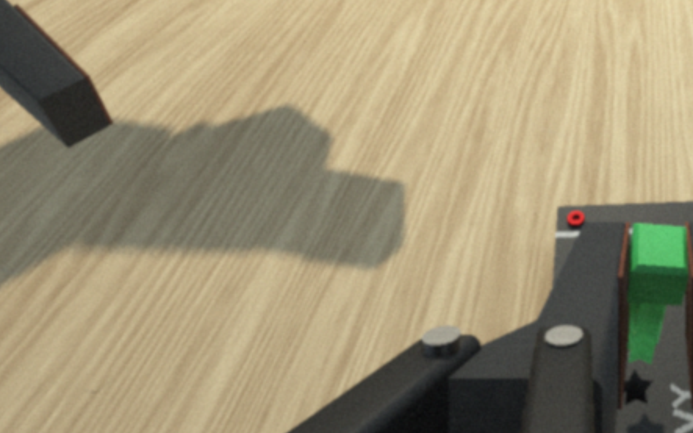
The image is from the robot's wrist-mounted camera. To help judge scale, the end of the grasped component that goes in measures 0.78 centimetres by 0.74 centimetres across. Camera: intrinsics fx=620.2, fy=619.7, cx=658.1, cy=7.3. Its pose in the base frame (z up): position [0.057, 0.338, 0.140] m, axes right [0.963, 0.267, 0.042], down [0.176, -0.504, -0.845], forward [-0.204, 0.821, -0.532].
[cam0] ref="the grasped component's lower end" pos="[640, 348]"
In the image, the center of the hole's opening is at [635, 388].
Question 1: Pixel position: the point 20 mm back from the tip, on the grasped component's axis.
[650, 294]
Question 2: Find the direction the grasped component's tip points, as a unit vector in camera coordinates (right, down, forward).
[-0.12, 0.83, 0.54]
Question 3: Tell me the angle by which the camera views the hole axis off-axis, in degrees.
26
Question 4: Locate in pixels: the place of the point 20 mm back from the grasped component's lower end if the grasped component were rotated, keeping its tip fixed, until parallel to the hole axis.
[642, 292]
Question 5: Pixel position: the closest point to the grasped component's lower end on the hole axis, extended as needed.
[636, 360]
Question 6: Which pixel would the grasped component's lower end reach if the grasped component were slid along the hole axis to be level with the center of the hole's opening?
[638, 376]
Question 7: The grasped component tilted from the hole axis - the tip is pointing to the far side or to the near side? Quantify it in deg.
1° to the far side
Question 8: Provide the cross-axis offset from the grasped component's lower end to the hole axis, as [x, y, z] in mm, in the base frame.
[0.0, -2.7, 0.0]
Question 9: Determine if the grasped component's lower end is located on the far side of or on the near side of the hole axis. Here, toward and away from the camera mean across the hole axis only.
Far side
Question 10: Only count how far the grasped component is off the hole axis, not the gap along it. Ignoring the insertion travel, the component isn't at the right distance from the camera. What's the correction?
Bring it closer to the camera.
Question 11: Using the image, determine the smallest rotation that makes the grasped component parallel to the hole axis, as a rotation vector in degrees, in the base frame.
[0, -5, 0]
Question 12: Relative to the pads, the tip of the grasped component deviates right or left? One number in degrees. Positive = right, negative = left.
-7
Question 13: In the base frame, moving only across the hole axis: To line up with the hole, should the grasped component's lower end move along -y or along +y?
-y
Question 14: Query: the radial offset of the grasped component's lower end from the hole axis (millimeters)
2.7
